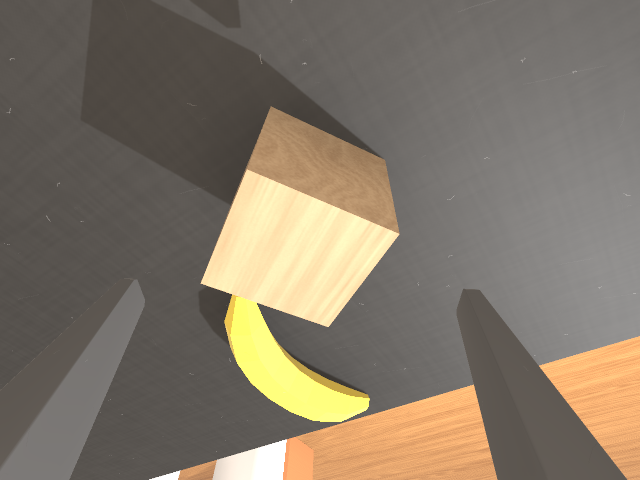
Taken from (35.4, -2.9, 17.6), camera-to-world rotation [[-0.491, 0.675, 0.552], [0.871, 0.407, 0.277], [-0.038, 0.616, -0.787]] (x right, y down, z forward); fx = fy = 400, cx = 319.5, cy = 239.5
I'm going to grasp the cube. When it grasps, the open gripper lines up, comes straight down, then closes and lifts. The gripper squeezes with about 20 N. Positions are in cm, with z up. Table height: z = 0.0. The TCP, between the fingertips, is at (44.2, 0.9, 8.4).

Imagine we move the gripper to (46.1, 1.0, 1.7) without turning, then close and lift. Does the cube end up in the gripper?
Yes

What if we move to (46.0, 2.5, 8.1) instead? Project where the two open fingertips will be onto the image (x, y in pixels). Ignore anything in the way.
(174, 327) and (456, 337)

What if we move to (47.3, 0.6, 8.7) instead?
(109, 345) and (396, 355)

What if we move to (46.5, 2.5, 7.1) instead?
(179, 316) and (444, 325)

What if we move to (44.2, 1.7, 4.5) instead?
(196, 229) and (451, 236)

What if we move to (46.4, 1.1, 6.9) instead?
(147, 298) and (415, 306)

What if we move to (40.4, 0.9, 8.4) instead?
(174, 208) and (553, 218)

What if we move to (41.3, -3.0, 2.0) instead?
(123, 92) and (392, 96)
